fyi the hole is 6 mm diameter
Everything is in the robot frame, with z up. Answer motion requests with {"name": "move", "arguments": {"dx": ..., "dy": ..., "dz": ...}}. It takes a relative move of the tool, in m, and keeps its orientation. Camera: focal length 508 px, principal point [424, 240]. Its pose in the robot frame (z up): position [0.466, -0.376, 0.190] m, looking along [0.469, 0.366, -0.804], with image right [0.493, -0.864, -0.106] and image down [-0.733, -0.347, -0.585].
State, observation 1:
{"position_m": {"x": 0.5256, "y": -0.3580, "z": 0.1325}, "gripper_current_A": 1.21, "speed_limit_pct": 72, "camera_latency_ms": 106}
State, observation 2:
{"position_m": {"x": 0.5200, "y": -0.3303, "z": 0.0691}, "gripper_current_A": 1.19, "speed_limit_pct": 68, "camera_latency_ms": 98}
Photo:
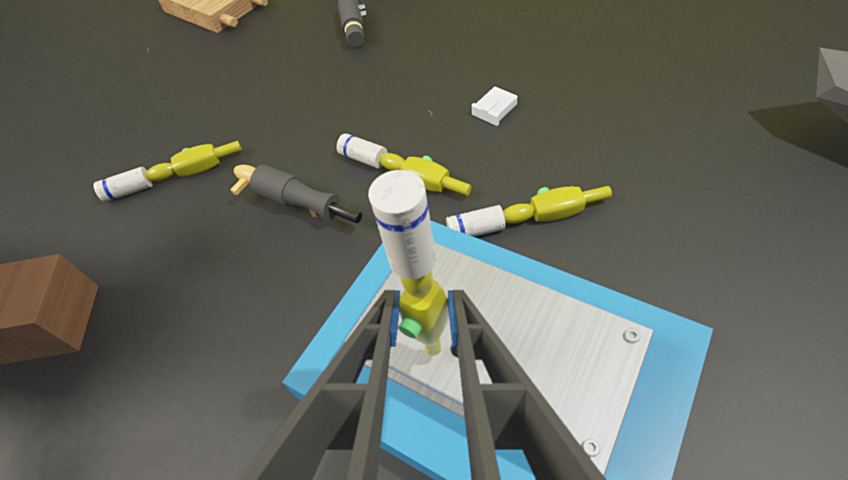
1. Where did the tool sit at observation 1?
{"x": 0.5256, "y": -0.3580, "z": 0.1325}
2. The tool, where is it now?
{"x": 0.5200, "y": -0.3303, "z": 0.0691}
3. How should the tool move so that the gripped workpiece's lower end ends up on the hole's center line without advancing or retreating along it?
{"name": "move", "arguments": {"dx": 0.0059, "dy": -0.0060, "dz": 0.0000}}
